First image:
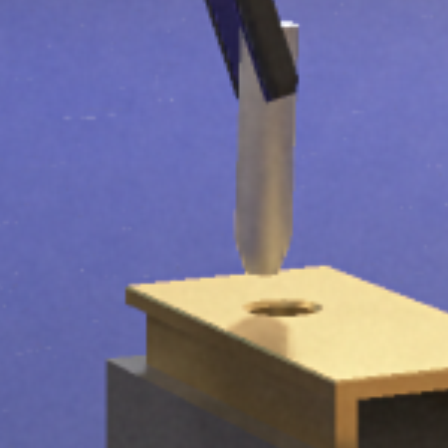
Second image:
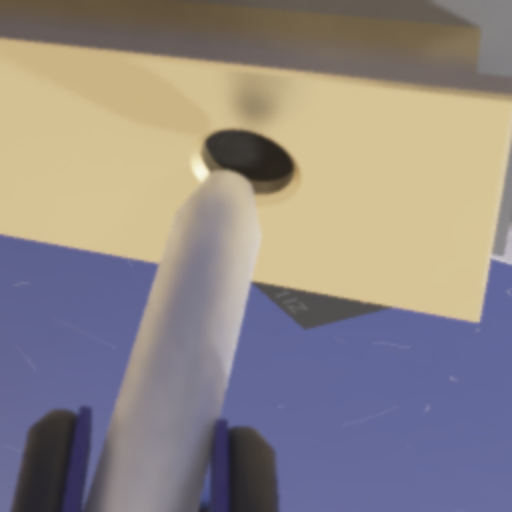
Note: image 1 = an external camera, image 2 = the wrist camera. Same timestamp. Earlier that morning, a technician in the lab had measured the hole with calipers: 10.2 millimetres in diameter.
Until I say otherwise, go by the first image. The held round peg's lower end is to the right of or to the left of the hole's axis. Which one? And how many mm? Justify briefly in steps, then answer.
Tip at [261, 273], hole at [282, 307]
Gap along the axis ≈ 5.5 mm
Pushed straight in, it lands at [261, 310]
Its miss has a component of 20.4 px left
Scale that way ≈ 6.8 px/mm
Offset = 20.4 / 6.8 = 3.0 mm
Answer: left, 3.0 mm
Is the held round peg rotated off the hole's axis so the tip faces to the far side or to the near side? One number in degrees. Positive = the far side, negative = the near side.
-3
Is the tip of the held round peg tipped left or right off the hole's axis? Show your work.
Tip at [261, 273]
20 mm back along its center line: [266, 137]
If it were straight, that would be at [261, 138]
The difference has a component of 4.4 px right
At about 6.89 px/mm, that's 4.4 / 6.89 = 0.6 mm
Its rear end leans asin(0.6 / 20) = 2° that way, so its tip points left
Answer: left
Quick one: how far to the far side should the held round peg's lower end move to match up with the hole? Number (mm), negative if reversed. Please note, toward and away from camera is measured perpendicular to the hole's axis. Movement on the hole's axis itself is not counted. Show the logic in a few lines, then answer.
The first image: tip at [261, 273], hole at [282, 307]
The second image: tip at [228, 186], hole at [244, 168]
Let g be the gap along the axis, d the offset away from the first image's camera, and s the offset to the right in the first image
s ≈ -3.0 mm
In the first image it looks 5.1 mm out along the axis: 0.98 g + 0.21 d = 5.1
In the second image it looks -1.0 mm across the axis (right is positive): 0.98 d - 0.19 s = -1.0
Solving: g = 5.5 mm, d = -1.6 mm
Answer: 1.6
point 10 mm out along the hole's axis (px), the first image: [282, 241]
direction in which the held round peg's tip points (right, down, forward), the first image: [-0.02, 0.98, 0.19]
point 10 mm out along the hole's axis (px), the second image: [221, 243]
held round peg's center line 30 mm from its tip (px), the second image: [146, 489]
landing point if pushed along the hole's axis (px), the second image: [241, 146]
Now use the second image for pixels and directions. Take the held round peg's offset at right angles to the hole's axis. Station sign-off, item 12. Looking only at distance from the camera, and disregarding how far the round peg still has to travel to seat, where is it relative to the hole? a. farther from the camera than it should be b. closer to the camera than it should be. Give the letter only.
b
